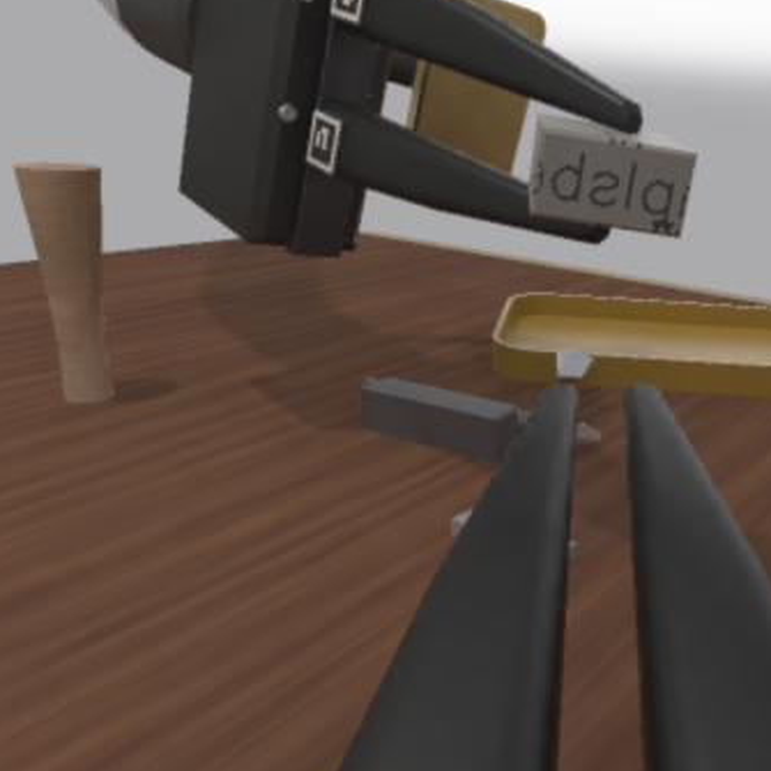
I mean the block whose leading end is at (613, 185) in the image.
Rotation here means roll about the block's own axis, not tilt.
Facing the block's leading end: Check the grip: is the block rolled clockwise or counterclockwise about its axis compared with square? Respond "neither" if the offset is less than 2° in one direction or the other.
Counterclockwise
